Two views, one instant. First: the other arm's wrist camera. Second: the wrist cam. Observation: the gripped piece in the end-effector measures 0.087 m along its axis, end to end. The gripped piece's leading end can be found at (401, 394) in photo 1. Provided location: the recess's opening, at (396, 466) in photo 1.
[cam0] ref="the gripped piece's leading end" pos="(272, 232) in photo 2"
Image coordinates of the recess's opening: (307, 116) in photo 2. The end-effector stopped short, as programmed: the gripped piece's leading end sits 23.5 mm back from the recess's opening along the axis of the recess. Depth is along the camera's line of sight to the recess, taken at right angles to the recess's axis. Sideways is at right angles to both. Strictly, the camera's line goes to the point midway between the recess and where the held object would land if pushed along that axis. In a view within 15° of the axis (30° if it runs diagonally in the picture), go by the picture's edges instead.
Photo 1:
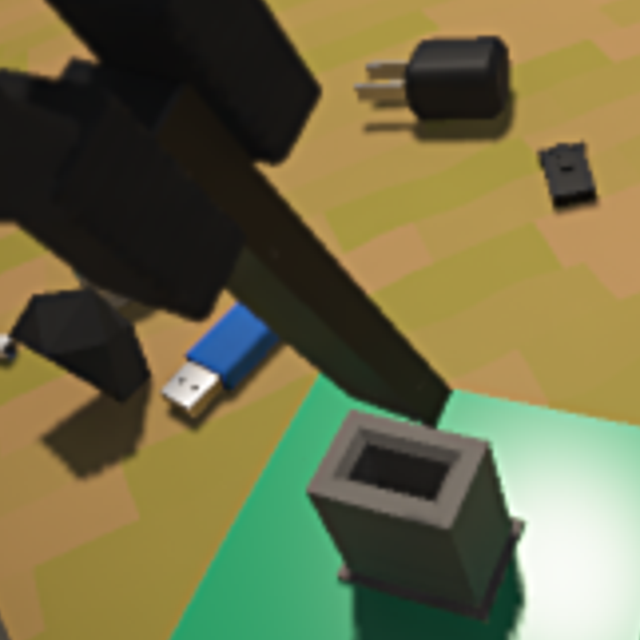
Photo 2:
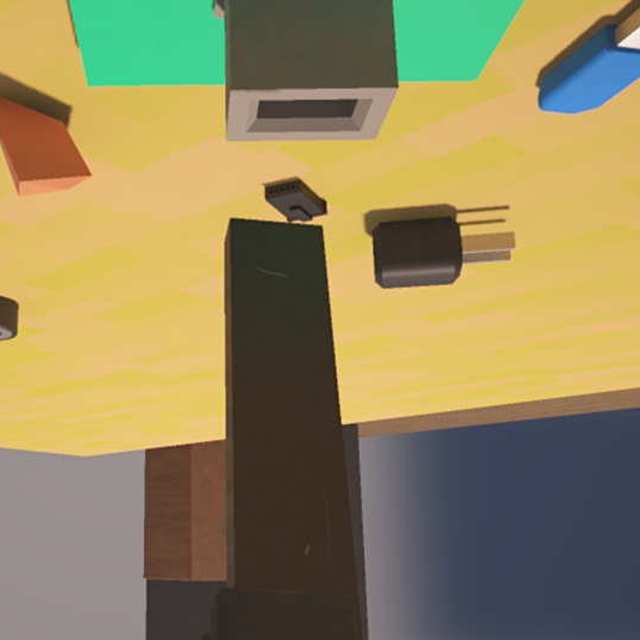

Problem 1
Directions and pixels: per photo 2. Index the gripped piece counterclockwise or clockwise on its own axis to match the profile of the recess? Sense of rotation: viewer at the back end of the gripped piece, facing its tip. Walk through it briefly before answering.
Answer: Across its tip, its midline runs from (228, 229) to (315, 236)
Matched to the recess, that would run from (228, 232) to (316, 233)
So it's rolled about 6° clockwise
Final answer: Counterclockwise
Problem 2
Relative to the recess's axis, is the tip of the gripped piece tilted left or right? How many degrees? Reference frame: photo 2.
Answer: Left, 1°
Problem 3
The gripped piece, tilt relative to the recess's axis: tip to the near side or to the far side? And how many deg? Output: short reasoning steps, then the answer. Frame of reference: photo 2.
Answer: If it were straight, the gripped piece would be seen about 69° from end-on
It's seen about 48° from end-on
Its back end leans 69 - 48 = 21° to the near side, so its tip points to the far side
Final answer: Far side, 21°
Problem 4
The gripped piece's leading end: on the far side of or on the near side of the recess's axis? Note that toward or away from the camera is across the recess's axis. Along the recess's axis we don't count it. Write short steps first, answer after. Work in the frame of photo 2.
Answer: Photo 2: tip at (272, 232), recess at (307, 116)
Photo 1: tip at (401, 394), recess at (396, 466)
Let g be the gap along the axis, d the offset away from photo 2's camera, and s the offset to the right in photo 2
s ≈ -7.0 mm
In photo 2 it looks 20.1 mm out along the axis: 0.88 g + 0.47 d + 0.01 s = 20.1
In photo 1 it looks 5.0 mm across the axis (right is positive): 0.57 d - 0.82 s = 5.0
Solving: g = 23.6 mm, d = -1.3 mm
Final answer: Near side
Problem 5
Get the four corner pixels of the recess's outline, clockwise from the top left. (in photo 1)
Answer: (363, 437), (450, 458), (432, 496), (343, 473)
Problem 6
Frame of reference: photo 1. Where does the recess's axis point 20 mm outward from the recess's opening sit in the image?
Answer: (369, 397)
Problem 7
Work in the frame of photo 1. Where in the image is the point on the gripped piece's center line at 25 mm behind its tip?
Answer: (343, 339)
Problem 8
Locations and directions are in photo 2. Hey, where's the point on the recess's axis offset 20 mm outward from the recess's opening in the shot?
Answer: (310, 215)
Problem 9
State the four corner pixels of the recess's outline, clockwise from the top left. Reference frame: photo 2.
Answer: (259, 105), (360, 104), (352, 126), (256, 127)
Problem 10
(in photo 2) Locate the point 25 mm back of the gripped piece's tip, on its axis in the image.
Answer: (278, 346)
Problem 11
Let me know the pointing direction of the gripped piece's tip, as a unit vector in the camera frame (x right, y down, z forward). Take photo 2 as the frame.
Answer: [0.05, -0.81, 0.58]
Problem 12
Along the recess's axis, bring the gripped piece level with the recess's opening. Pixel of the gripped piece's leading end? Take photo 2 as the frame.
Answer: (269, 115)
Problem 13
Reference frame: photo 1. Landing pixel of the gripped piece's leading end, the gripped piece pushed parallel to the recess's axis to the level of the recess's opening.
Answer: (430, 476)
